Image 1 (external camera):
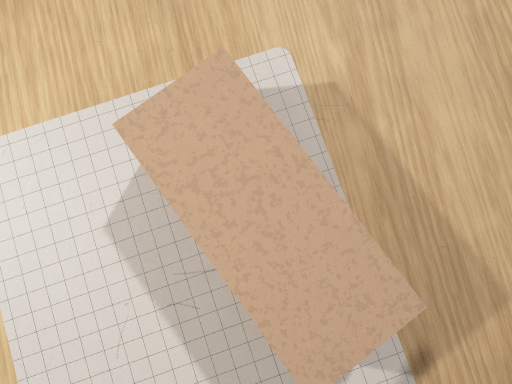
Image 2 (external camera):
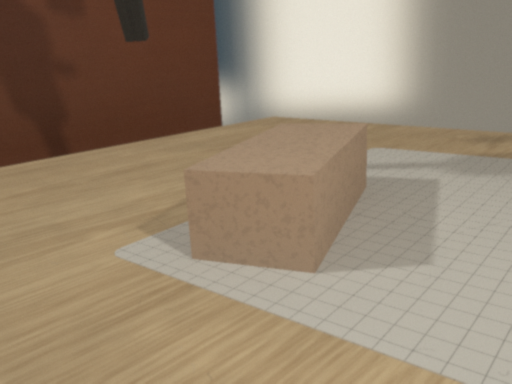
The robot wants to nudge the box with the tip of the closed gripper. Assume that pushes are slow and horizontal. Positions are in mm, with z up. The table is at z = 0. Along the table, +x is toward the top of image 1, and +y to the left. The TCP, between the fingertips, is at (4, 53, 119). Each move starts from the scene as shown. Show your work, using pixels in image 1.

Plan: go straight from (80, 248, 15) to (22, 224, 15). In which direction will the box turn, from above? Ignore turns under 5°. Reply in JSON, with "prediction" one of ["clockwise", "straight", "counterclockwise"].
Center of mass: (262, 214)
Path: (186, 28) to (222, 116)
The line of the push goes through the center of mass.
That leaves almost no lever to turn it.
Answer: {"prediction": "straight"}

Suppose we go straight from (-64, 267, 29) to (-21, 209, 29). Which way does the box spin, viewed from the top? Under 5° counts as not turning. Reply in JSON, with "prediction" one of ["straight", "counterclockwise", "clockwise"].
Center of mass: (262, 214)
Path: (137, 261) to (244, 181)
Looking along the push, its line passes 20 mm left of the center of mass.
Pushing on the left turns it clockwise.
Answer: {"prediction": "clockwise"}

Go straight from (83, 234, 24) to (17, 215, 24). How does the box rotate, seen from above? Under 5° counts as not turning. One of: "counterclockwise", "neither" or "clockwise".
Center of mass: (262, 214)
Path: (205, 14) to (235, 119)
The line of the push goes through the center of mass.
That leaves almost no lever to turn it.
Answer: neither

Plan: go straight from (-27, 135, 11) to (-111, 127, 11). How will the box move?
Center of mass: (262, 214)
Path: (366, 195) to (385, 339)
Looking along the push, its line passes 65 mm left of the center of mass.
Pushing on the left turns it clockwise.
Answer: It slides, and turns clockwise by about 20° (seen from above).

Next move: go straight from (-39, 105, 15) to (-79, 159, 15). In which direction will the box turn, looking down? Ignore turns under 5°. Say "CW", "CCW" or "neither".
Center of mass: (262, 214)
Path: (420, 214) to (332, 284)
Looking along the push, its line passes 56 mm left of the center of mass.
Pushing on the left turns it clockwise.
Answer: CW

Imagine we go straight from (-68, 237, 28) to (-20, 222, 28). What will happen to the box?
Center of mass: (262, 214)
Path: (192, 268) to (222, 179)
Looking along the push, its line passes 27 mm left of the center of mass.
Pushing on the left turns it clockwise.
Answer: It slides, and turns clockwise by about 25° (seen from above).

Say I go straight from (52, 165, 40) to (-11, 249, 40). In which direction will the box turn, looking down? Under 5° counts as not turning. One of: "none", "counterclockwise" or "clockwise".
Center of mass: (262, 214)
Path: (326, 45) to (167, 158)
Looking along the push, its line passes 52 mm right of the center of mass.
Pushing on the right turns it counterclockwise.
Answer: counterclockwise
